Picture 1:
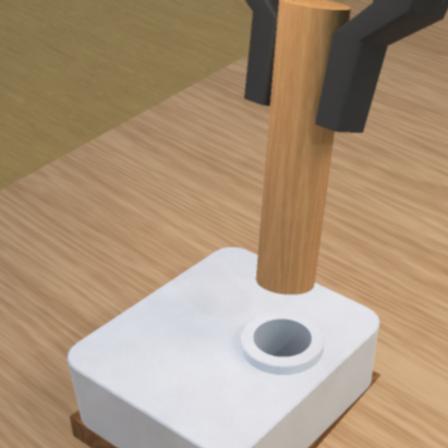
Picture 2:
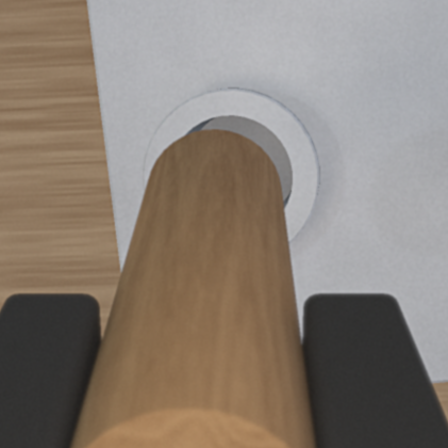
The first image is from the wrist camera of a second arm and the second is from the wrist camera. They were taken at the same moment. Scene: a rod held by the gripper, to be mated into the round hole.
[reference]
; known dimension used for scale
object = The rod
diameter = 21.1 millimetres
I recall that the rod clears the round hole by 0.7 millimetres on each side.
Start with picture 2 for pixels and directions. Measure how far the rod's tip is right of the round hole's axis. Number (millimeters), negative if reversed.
-0.2
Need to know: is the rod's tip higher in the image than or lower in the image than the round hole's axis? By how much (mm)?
Lower, 0.3 mm
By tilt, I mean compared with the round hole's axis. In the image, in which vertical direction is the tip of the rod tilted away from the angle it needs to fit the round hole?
Up
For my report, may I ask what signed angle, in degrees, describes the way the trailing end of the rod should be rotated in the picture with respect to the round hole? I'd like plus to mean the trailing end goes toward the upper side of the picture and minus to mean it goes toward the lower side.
+11°
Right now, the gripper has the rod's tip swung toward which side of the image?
Left
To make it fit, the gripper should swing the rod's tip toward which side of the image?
Right
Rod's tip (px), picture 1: [285, 281]
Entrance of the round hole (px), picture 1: [282, 337]
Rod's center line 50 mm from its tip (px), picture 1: [300, 140]
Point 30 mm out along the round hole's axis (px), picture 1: [284, 272]
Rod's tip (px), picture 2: [214, 195]
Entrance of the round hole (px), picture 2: [230, 178]
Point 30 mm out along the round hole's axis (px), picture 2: [212, 196]
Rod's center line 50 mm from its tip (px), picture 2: [204, 325]
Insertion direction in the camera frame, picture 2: [0.08, -0.09, 0.99]
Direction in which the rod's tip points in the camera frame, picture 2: [0.00, -0.27, 0.96]
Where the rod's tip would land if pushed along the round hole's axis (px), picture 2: [229, 179]
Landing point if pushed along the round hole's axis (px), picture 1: [283, 337]
